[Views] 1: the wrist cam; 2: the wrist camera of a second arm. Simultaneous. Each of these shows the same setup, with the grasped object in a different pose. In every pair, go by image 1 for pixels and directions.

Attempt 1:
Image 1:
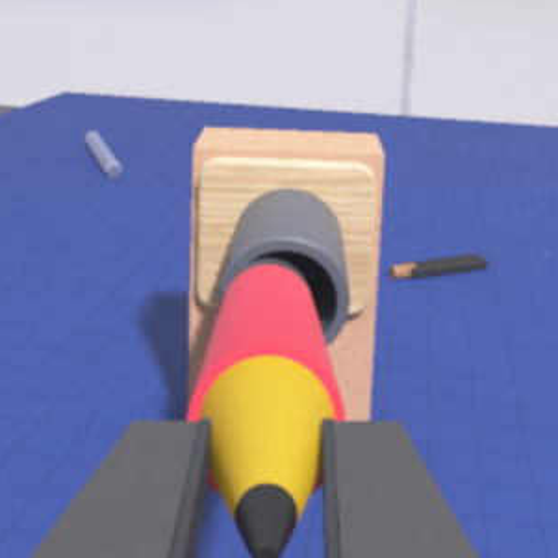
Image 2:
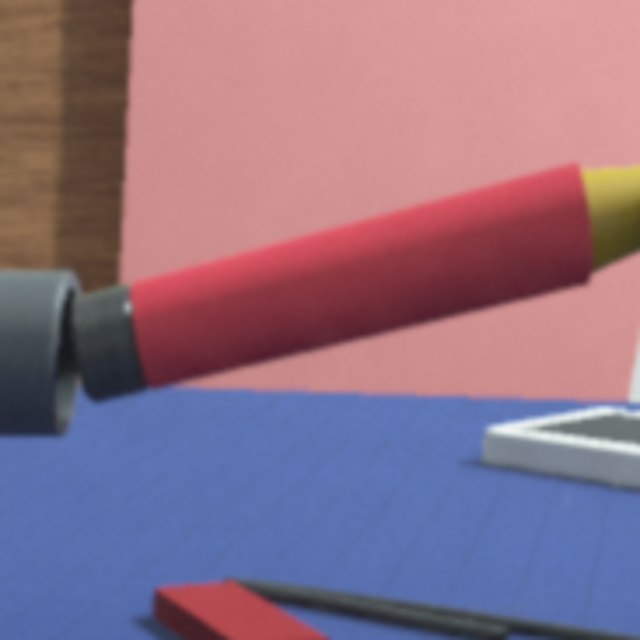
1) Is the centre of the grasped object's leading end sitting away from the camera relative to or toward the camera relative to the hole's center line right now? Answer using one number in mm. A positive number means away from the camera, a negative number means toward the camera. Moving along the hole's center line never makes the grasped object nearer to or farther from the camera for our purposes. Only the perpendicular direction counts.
-1
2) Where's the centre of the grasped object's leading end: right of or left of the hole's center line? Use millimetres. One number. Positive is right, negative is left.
-3
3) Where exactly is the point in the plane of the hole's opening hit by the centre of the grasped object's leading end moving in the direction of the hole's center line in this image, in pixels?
[268, 296]
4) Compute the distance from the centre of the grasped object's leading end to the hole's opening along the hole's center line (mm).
3

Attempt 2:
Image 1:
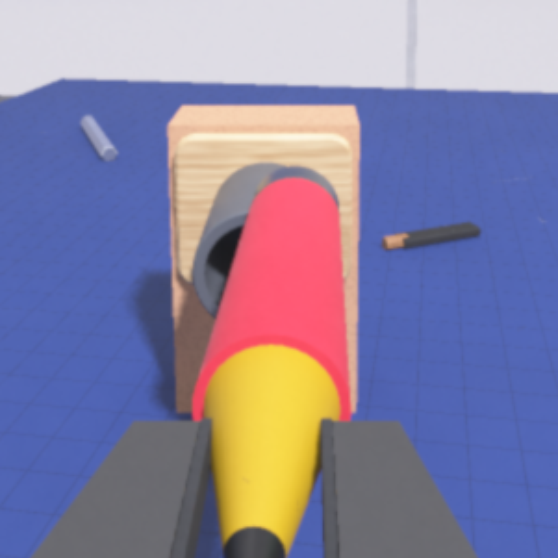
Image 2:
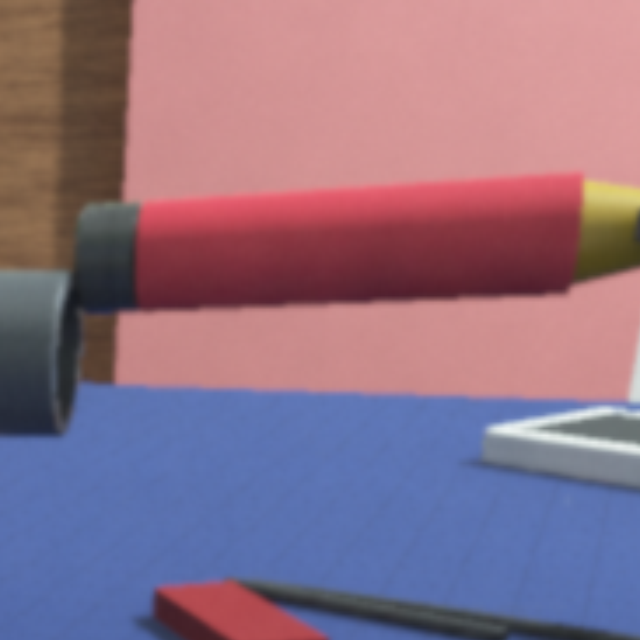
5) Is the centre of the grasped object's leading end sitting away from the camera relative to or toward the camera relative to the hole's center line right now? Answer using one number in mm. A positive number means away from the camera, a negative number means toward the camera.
-15
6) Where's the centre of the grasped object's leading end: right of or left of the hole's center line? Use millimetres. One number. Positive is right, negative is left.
+6
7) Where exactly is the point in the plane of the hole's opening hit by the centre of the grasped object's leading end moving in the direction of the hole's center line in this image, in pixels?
[295, 206]
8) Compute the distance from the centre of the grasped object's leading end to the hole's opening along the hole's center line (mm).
0

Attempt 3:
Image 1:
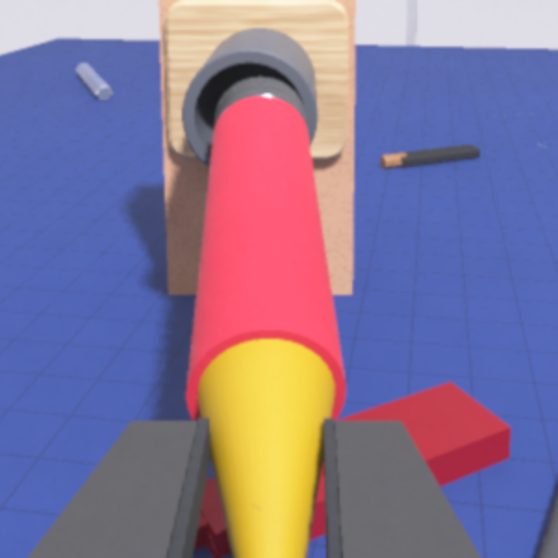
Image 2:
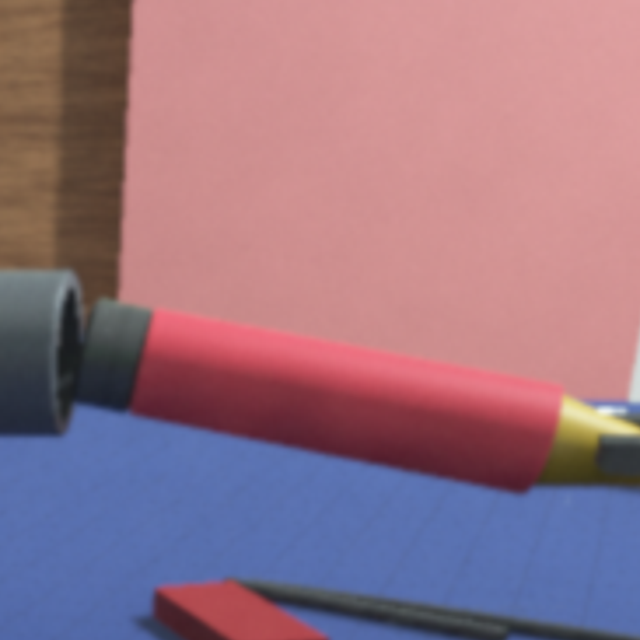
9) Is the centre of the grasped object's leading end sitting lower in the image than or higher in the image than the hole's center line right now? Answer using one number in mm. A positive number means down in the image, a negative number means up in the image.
0
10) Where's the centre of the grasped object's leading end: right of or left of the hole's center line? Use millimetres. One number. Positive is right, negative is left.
+2
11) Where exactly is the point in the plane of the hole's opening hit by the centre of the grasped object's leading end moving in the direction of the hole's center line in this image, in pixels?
[260, 114]
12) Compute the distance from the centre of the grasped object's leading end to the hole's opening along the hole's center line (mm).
2

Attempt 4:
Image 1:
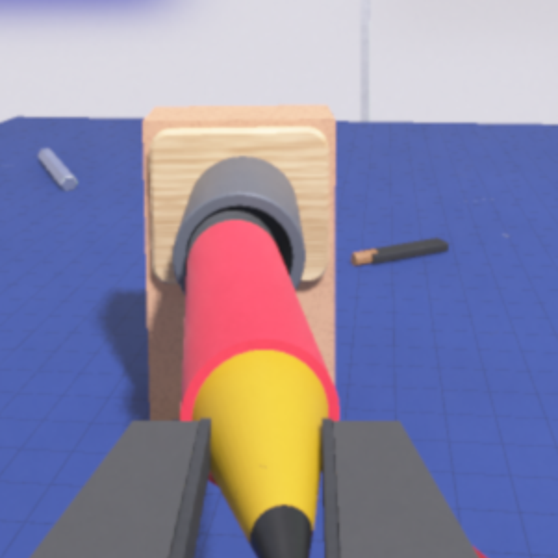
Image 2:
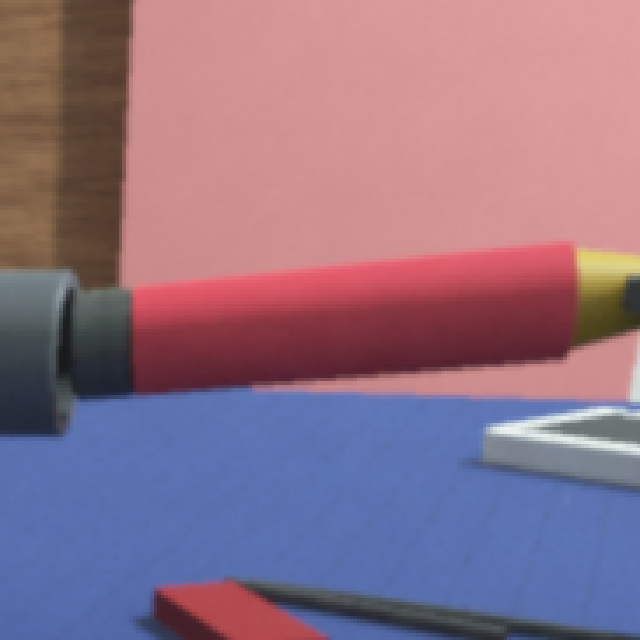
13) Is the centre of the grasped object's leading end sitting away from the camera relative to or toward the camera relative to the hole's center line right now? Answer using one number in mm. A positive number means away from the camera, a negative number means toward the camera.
-1
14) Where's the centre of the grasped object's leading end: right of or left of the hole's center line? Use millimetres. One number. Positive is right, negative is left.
-2
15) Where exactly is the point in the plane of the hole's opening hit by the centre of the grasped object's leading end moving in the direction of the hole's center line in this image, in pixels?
[231, 251]
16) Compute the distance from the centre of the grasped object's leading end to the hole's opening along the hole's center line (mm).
1
